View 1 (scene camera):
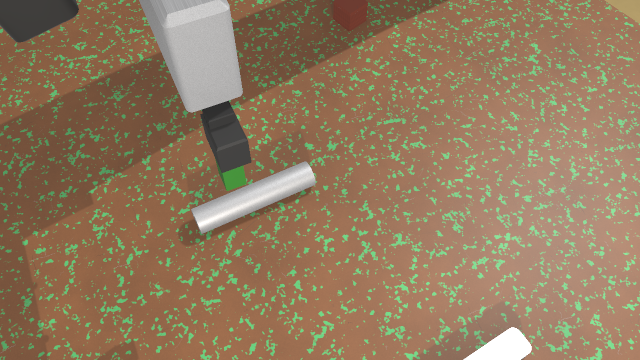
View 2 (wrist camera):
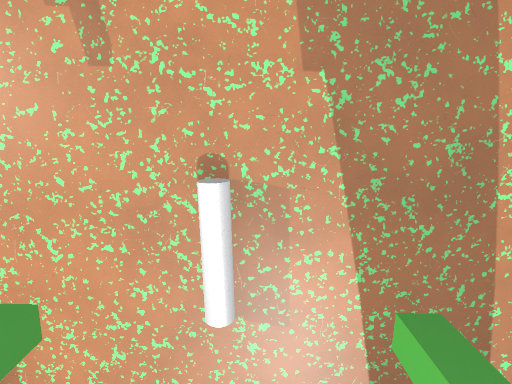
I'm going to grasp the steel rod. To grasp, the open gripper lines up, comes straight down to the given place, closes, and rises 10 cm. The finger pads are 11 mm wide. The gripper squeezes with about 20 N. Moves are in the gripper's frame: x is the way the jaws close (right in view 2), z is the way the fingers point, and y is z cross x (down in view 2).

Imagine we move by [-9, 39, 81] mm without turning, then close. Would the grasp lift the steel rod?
No.

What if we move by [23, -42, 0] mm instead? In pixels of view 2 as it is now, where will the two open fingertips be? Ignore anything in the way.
[112, 176] and [498, 185]

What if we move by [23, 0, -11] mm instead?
[102, 349] and [502, 358]

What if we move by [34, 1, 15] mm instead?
[175, 297] and [473, 304]

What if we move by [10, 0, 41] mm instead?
[133, 260] and [372, 266]
